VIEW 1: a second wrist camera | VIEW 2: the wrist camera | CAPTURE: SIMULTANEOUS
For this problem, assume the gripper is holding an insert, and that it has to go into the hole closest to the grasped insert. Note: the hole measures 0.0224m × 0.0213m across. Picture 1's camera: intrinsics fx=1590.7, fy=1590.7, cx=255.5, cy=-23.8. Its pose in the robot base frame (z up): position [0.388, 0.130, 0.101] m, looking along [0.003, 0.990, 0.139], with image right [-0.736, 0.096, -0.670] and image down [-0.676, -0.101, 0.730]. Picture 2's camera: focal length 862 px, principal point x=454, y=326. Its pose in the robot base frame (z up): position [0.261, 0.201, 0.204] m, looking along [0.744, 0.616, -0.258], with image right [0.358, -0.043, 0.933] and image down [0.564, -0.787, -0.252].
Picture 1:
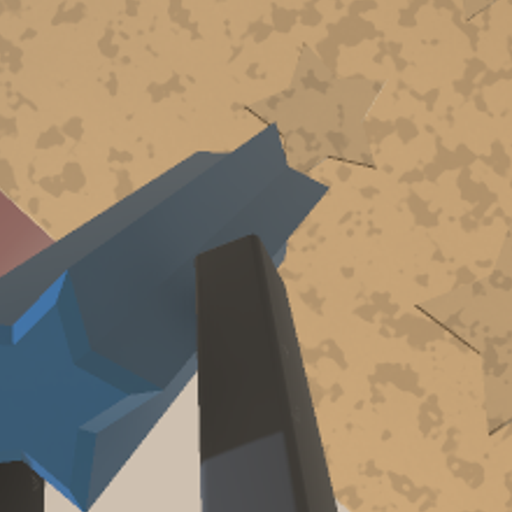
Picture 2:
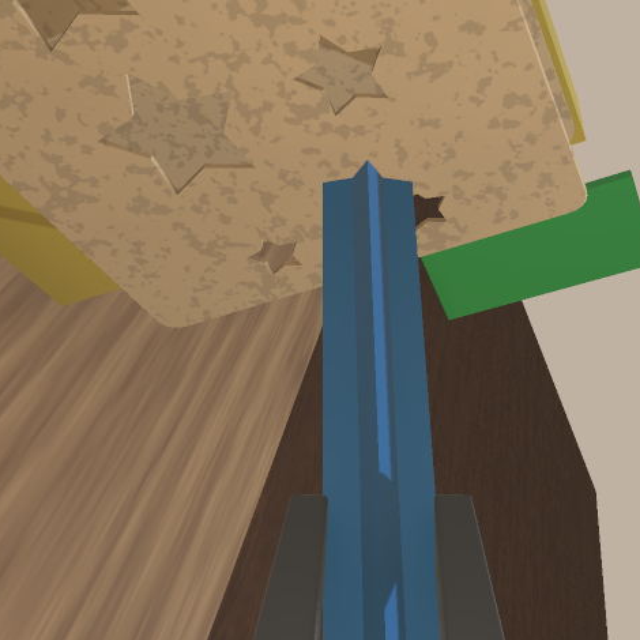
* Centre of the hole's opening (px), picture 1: x=319, y=116
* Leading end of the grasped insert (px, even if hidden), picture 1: x=259, y=189
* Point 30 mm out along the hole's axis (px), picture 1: x=307, y=158
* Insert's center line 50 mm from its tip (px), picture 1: x=172, y=269
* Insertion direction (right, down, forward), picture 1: [0.10, -0.10, 0.99]
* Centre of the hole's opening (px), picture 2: x=343, y=76
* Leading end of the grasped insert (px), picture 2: x=367, y=187
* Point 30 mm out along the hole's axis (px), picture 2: x=338, y=163
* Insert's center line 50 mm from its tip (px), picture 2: x=375, y=406
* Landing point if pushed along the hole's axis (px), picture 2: x=370, y=76
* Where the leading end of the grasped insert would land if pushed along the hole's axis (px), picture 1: x=282, y=132
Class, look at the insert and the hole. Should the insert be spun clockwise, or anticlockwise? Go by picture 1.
anticlockwise
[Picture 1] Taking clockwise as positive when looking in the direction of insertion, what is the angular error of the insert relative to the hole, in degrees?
25.1°
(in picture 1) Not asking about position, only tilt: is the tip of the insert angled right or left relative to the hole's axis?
Right
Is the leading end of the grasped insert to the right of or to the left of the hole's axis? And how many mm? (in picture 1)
Left, 6 mm
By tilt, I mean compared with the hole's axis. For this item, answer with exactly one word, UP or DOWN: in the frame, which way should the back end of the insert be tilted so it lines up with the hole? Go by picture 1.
DOWN
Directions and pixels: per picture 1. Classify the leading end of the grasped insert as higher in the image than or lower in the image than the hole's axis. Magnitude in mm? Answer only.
Lower, 3 mm
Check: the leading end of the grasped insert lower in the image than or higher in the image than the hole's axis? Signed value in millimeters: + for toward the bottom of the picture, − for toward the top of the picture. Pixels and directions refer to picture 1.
3
